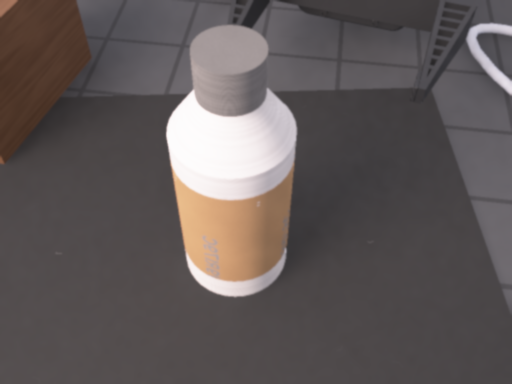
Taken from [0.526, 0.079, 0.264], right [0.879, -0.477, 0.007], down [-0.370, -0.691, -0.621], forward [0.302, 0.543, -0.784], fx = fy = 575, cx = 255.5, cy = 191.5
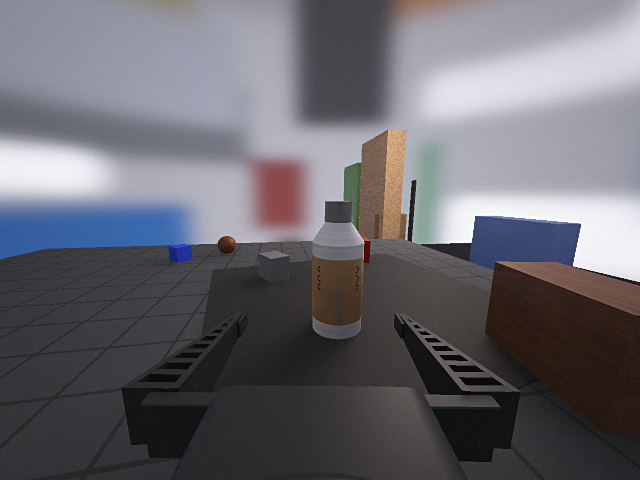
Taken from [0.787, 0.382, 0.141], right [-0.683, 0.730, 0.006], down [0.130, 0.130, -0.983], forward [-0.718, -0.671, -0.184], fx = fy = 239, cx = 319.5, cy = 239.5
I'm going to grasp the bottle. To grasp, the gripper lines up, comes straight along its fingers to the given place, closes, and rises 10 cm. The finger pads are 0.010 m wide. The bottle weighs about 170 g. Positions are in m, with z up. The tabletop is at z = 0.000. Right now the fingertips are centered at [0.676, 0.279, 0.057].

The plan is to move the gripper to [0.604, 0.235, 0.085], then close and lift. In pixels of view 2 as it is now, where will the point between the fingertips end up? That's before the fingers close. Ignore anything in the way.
[337, 251]

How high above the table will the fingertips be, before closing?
0.085 m

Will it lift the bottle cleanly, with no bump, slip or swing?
Yes.

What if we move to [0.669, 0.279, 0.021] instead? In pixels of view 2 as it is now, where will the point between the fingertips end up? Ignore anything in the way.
[327, 360]

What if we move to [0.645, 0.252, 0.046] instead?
[322, 306]

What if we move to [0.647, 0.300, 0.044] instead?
[369, 331]

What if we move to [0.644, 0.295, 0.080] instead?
[367, 280]

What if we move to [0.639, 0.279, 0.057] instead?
[351, 302]

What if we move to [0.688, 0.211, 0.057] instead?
[252, 296]

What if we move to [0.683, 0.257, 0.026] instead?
[292, 350]
